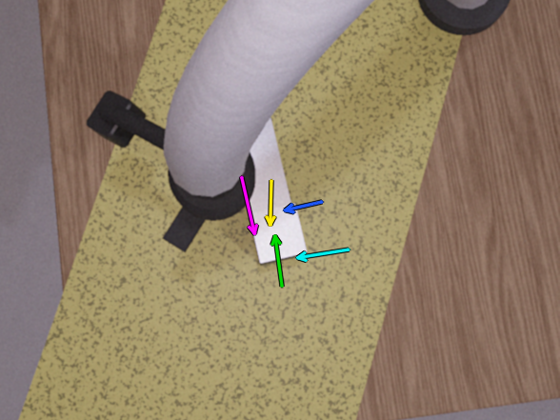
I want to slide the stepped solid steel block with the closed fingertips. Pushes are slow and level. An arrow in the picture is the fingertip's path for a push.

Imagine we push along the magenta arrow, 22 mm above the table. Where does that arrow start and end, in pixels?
From (241, 177) to (254, 233)

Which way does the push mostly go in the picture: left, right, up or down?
down

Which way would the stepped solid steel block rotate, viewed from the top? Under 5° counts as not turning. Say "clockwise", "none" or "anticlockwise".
anticlockwise
